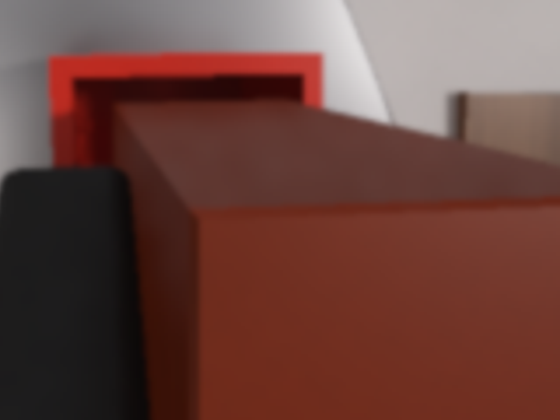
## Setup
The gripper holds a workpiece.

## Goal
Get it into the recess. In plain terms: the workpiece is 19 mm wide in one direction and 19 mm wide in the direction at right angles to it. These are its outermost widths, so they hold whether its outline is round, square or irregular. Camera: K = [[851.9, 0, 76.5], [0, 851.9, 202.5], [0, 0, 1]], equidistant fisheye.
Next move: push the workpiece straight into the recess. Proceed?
Yes. It's lined up and straight, so push it straight in.
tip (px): (202,188)
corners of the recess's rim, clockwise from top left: (71,77), (303,73), (301,298), (78,307)
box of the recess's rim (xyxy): [71, 73, 303, 307]
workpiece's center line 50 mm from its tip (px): (335,335)
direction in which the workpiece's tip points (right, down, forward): [0.00, -0.17, 0.99]
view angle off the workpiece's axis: 12 degrees
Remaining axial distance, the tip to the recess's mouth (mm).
Unclear when looking along the axis: probably 0 to 7 mm. A side view would help.
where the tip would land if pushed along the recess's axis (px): (201,188)
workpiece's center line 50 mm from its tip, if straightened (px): (335,336)
